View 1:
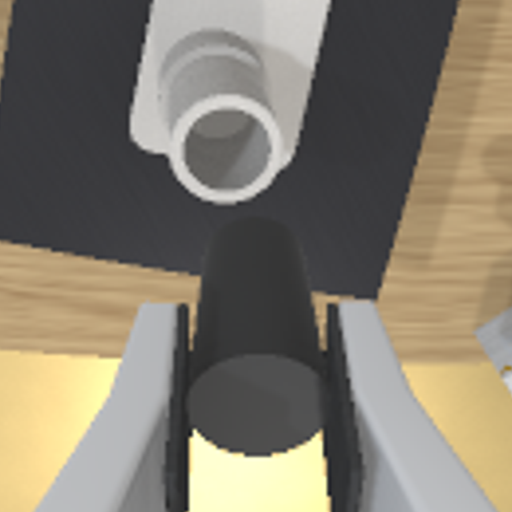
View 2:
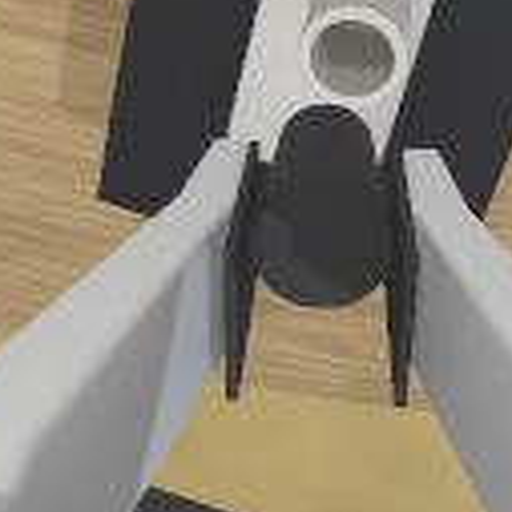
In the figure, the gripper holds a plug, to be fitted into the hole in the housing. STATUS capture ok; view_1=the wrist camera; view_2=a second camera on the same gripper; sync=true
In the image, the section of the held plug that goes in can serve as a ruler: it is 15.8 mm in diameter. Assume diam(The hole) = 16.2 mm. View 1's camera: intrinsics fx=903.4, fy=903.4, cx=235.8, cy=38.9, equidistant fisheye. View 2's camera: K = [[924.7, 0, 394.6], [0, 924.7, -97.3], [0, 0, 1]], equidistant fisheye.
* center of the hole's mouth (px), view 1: (227, 150)
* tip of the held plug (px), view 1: (253, 259)
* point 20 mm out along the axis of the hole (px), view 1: (236, 190)
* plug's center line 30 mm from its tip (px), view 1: (258, 400)
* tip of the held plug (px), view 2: (326, 148)
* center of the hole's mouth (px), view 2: (352, 59)
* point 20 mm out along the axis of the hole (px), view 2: (342, 109)
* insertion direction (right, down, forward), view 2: [0.04, -0.27, 0.96]
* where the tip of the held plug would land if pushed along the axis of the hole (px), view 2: (347, 42)
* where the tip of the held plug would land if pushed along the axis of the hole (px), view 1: (232, 167)

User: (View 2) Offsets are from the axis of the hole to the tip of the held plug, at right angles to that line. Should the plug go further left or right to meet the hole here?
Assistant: right

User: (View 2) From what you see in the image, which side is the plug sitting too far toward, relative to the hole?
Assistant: The left

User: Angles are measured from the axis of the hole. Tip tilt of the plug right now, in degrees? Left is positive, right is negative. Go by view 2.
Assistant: +4°

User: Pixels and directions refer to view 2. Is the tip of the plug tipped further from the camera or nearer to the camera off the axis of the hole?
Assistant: further

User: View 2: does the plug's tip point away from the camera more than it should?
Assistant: yes

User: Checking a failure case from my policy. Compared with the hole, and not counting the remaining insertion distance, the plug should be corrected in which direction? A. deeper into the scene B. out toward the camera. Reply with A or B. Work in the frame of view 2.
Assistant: A

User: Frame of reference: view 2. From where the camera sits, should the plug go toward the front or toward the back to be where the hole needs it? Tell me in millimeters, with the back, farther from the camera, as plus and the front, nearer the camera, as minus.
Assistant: +3 mm
